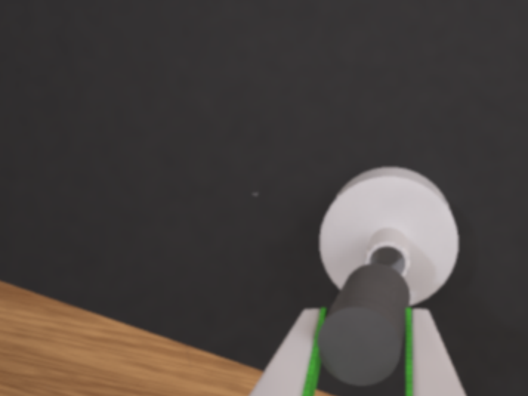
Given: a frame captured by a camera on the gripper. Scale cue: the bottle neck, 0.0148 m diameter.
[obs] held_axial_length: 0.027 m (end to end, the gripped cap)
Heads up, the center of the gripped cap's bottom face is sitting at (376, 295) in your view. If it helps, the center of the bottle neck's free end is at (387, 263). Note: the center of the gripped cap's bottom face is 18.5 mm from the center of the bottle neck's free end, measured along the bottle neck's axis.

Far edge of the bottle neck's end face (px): (384, 284)
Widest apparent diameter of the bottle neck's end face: 45 px
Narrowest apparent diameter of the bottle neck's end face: 42 px
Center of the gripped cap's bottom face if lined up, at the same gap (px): (384, 288)
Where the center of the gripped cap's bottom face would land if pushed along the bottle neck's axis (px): (379, 269)
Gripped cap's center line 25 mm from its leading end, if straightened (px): (370, 343)

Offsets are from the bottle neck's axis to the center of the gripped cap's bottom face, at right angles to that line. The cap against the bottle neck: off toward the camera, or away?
away

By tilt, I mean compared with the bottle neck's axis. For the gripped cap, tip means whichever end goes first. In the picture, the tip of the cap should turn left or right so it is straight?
left

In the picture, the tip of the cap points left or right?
right
